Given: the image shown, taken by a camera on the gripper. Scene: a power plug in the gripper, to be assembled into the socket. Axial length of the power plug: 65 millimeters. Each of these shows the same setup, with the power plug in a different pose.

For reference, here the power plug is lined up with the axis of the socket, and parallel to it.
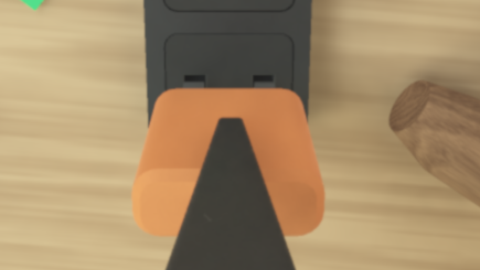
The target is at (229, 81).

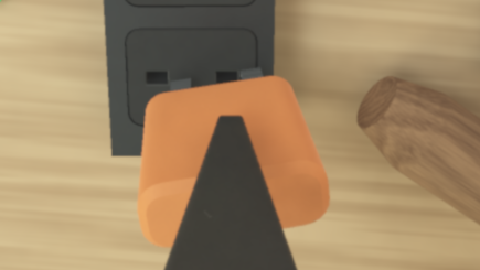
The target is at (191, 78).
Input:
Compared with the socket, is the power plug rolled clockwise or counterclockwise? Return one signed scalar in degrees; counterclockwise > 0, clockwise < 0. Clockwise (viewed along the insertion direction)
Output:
8

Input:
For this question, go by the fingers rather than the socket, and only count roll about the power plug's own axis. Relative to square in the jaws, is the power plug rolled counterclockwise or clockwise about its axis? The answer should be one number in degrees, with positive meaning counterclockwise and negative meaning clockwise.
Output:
8
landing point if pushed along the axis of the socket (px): (216, 78)
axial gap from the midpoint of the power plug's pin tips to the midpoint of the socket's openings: 1.2 mm

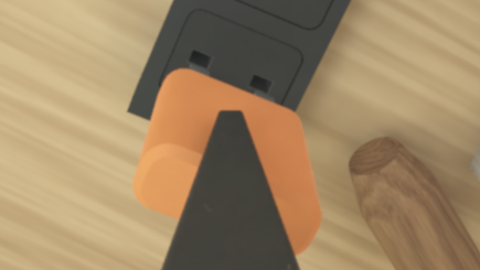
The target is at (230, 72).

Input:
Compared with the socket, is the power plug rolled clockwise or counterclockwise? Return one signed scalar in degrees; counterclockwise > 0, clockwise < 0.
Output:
0

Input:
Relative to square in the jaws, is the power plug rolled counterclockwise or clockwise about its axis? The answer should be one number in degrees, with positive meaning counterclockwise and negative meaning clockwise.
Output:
-23
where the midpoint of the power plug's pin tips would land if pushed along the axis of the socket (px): (230, 71)
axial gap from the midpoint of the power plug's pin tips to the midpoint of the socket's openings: 11.6 mm

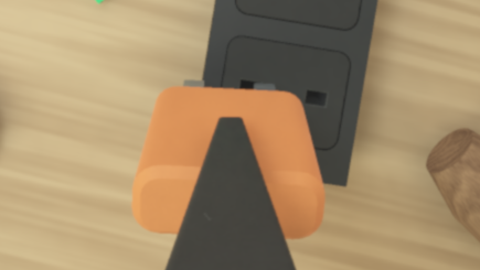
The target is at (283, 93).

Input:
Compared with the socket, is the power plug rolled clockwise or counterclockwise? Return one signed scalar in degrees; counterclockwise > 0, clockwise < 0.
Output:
7

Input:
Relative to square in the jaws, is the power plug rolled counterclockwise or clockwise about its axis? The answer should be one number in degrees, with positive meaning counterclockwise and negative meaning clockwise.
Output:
-3
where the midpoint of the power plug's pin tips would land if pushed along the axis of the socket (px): (228, 83)

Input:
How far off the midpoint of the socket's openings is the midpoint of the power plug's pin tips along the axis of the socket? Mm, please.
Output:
Can't tell exactly from nearly end-on: about 0 to 12 mm. A side view would help.

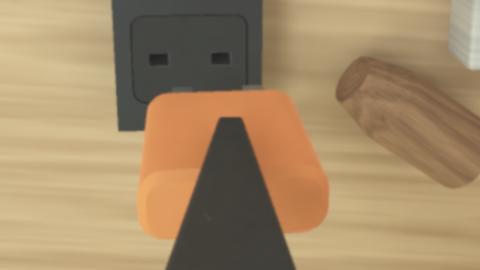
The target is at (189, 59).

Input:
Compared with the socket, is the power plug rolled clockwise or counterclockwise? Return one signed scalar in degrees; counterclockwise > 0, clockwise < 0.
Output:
0

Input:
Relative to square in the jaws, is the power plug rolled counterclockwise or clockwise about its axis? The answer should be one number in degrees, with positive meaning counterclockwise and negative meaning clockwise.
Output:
0
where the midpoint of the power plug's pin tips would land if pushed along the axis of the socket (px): (214, 61)
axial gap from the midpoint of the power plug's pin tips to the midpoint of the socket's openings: 26.4 mm

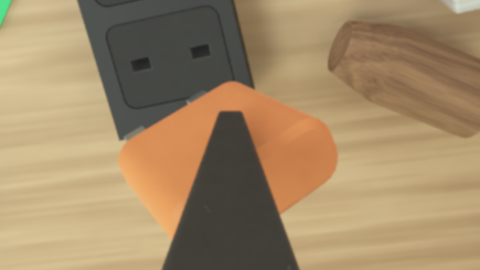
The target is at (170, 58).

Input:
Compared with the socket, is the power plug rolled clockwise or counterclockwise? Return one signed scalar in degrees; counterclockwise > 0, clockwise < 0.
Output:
9

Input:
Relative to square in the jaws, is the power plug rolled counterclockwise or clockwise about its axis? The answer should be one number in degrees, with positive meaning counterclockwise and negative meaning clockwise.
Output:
20
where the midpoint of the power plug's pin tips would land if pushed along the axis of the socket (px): (175, 77)
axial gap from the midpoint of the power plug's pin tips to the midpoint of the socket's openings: 33.0 mm

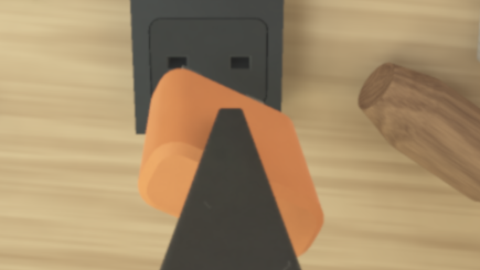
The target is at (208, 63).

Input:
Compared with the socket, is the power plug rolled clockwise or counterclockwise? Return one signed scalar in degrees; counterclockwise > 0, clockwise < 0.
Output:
-27

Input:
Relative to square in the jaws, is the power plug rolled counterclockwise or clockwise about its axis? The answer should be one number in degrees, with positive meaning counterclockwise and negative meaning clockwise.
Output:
-27
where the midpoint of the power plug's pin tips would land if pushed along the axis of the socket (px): (221, 63)
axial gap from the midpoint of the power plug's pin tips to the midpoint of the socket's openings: 22.2 mm

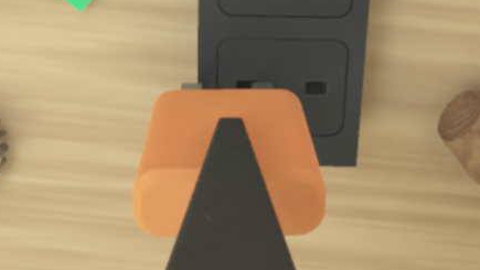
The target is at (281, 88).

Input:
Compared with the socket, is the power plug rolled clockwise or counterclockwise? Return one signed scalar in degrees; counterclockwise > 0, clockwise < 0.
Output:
1

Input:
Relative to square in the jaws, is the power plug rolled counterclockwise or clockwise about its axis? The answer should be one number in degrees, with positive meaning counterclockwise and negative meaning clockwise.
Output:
0
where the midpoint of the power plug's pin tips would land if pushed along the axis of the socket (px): (226, 87)
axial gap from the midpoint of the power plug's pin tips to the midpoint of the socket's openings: 0.6 mm
